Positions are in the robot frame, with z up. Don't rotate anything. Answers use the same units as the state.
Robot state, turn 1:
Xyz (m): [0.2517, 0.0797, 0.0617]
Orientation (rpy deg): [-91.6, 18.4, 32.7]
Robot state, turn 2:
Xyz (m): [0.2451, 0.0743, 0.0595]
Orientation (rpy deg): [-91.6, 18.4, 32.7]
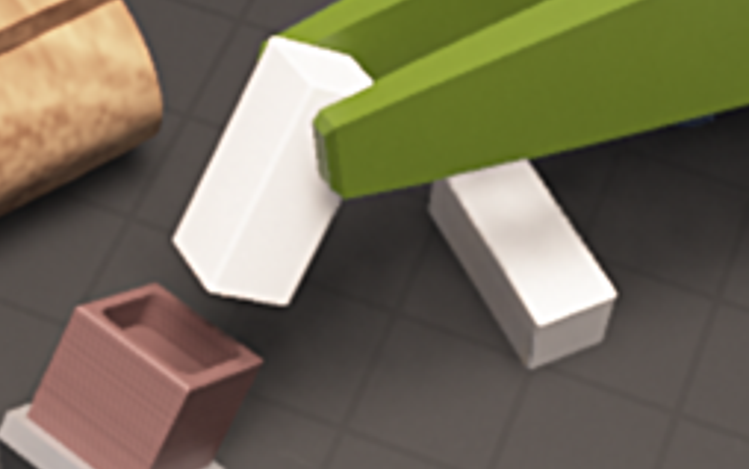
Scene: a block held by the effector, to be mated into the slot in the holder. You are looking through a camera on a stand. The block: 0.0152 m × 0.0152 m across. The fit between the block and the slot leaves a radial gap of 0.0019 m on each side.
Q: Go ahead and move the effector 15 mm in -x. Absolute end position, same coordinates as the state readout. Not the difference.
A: [0.2301, 0.0743, 0.0595]
